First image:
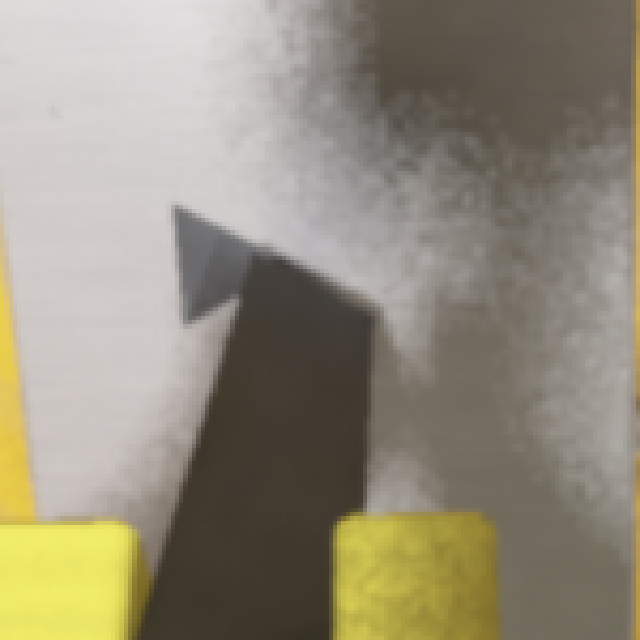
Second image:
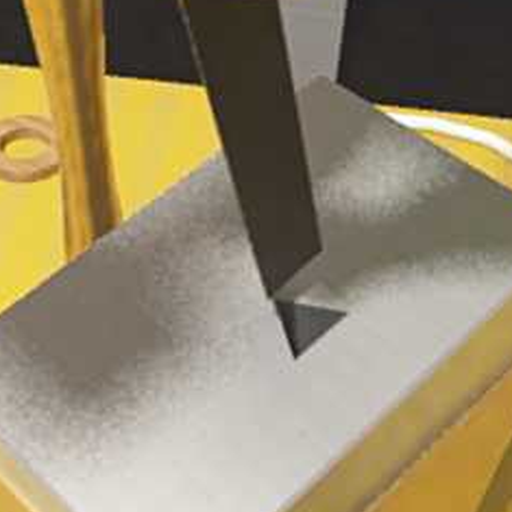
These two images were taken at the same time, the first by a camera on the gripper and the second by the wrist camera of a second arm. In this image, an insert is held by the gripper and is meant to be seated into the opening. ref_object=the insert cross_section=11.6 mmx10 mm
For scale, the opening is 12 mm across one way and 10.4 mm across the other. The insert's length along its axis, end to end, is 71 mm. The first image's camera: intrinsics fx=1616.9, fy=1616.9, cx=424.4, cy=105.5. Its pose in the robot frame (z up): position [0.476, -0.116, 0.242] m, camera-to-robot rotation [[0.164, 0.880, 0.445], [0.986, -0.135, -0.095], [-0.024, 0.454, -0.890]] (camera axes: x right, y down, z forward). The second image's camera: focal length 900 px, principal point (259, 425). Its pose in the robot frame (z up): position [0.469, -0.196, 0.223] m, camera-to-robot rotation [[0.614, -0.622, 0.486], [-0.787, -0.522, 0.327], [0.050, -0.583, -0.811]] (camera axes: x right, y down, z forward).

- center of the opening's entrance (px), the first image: (217, 265)
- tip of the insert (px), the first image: (295, 317)
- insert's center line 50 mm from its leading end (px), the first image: (235, 626)
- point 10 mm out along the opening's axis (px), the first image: (198, 315)
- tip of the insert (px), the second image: (279, 263)
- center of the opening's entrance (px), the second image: (305, 323)
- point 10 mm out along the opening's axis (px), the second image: (304, 281)
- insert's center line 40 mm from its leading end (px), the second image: (223, 41)
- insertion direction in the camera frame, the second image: [0.06, 0.49, 0.87]
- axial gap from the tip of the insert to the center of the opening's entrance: 6.0 mm
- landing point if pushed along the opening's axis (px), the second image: (280, 288)
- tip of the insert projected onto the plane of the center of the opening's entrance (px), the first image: (302, 286)
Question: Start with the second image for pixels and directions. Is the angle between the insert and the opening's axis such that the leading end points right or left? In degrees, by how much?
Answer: right, 7 degrees
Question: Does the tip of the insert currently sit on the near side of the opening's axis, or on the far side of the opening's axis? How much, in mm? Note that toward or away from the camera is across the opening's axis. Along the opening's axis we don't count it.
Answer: far side, 6.8 mm
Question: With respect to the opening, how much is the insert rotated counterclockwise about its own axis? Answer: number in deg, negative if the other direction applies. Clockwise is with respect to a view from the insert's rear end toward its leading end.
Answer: -1
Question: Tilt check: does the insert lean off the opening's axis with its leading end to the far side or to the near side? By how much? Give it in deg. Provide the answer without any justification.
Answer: far side, 3 degrees
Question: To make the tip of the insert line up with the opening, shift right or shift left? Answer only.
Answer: right
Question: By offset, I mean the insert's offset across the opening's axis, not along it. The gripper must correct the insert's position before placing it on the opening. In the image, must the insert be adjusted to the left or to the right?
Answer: To the right
